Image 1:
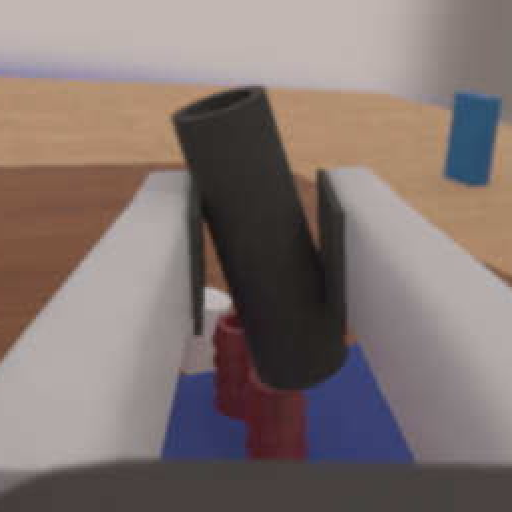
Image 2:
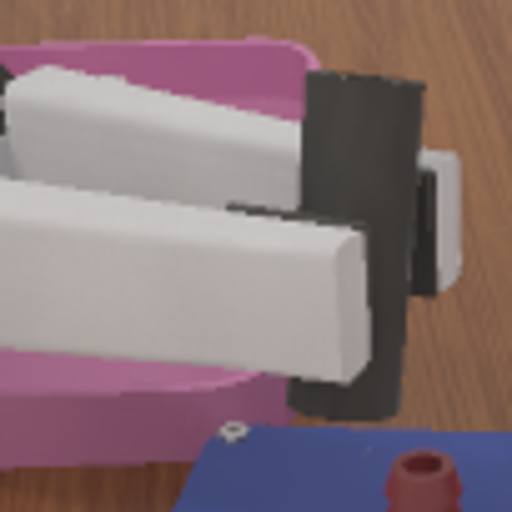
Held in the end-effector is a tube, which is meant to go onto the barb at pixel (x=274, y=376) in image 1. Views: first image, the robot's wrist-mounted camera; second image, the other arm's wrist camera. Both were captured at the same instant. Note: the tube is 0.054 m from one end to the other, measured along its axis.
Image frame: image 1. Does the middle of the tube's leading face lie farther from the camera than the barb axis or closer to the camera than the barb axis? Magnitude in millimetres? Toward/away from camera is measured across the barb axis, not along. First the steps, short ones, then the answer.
Image 1: leading end at (301, 359), barb at (274, 376)
Image 2: leading end at (343, 407), barb at (422, 464)
Let g be the gap along the axis, d the offset away from image 1's camera, and s the offset to the right in image 1
s ≈ 5.8 mm
In image 1 it looks 3.2 mm out along the axis: 0.84 g + 0.54 d - 0.01 s = 3.2
In image 2 it looks -13.0 mm across the axis (right is positive): 0.87 d - 0.49 s = -13.0
Solving: g = 11.4 mm, d = -11.7 mm
Answer: Closer, 11.7 mm

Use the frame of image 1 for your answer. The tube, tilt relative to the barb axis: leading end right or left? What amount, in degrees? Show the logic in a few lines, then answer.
Leading end at (301, 359)
50 mm back along its center line: (224, 124)
If it were straight, that would be at (294, 113)
The difference has a component of 70.4 px left
At about 5.27 px/mm, that's 70.4 / 5.27 = 13.4 mm
Its back end leans asin(13.4 / 50) = 16° that way, so its leading end points right
Answer: Right, 16°
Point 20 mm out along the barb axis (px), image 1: (271, 289)
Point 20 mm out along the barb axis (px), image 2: (419, 361)
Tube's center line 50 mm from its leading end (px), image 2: (364, 105)
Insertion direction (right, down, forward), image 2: [-0.01, 0.86, 0.51]
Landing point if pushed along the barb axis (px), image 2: (347, 465)
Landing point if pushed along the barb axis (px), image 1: (303, 412)
